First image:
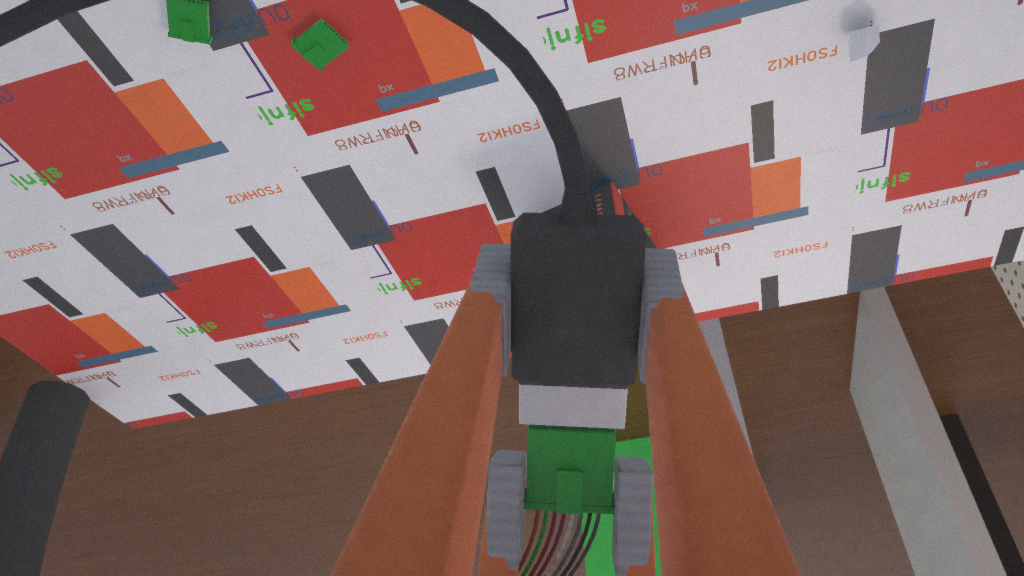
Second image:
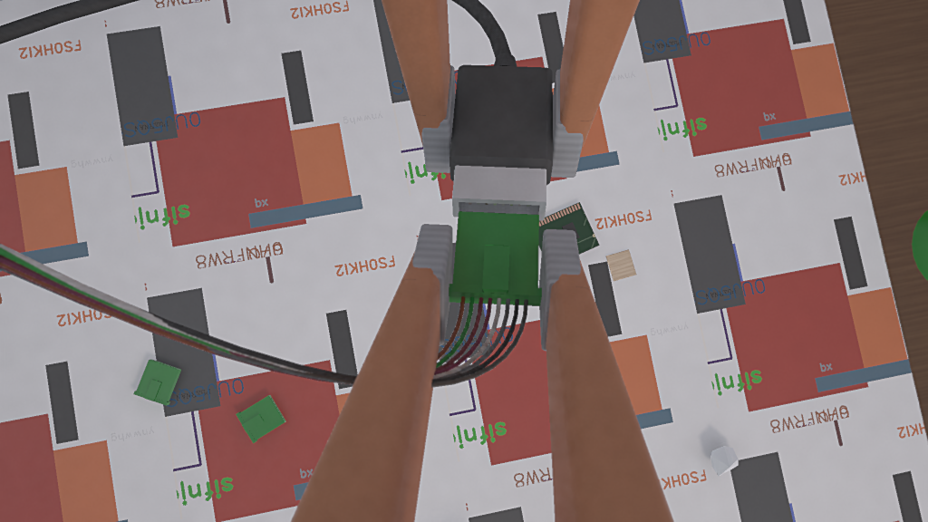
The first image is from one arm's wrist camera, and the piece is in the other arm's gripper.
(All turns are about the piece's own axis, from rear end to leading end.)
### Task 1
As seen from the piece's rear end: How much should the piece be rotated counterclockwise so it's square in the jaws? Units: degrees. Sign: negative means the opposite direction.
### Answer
0
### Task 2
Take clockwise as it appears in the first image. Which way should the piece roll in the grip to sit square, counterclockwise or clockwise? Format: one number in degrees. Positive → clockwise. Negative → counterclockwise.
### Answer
0
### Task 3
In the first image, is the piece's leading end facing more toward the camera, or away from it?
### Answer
Toward
